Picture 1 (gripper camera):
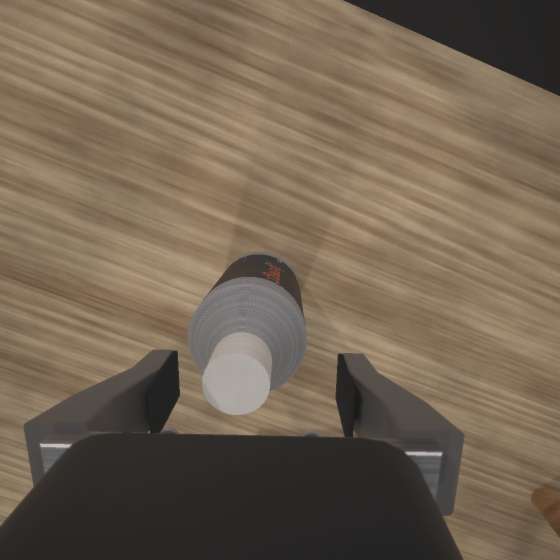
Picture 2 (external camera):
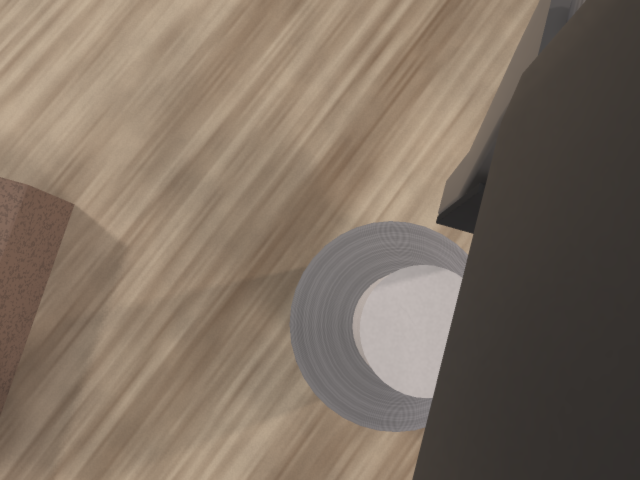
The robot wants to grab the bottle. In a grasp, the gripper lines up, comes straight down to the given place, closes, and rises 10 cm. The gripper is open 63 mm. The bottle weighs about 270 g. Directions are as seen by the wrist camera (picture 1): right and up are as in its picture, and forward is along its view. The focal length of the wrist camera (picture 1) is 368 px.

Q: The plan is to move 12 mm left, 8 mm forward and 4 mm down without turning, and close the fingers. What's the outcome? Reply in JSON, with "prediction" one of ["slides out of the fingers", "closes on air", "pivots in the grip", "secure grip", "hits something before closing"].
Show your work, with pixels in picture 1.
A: Open fingertips: (156, 376) and (305, 379)
Their height above the table: 147 mm
Way in: clear.
The fingers overlap it by 4 mm from their tips.
Width at the pads: 27 mm
Once gripped, the pads press on it head-on.
Weight: about 270 g
Center of mass: (254, 314), 1 mm horizontally from the middle of where it's gripped
The pads can hold that.
Answer: {"prediction": "secure grip"}

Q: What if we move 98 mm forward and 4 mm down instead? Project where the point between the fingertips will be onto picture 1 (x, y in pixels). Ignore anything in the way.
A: (266, 343)

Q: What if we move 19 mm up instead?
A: (257, 327)

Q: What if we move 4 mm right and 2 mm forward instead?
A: (266, 372)

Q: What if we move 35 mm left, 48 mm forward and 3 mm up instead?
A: (197, 346)

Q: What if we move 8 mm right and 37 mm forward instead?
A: (278, 355)

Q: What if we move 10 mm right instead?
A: (283, 374)

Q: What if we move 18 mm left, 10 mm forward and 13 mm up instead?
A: (216, 339)

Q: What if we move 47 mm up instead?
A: (257, 256)
